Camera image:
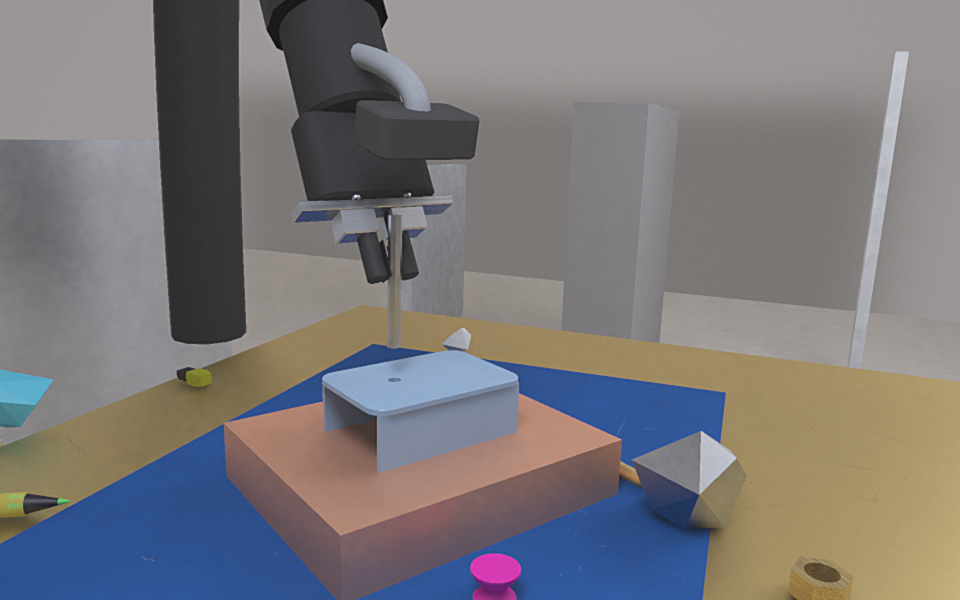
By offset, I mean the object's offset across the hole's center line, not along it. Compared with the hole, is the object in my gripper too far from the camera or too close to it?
It's too far from the camera.
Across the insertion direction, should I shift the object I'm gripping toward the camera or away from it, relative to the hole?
I should shift it toward the camera.
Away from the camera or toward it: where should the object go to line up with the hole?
Toward it
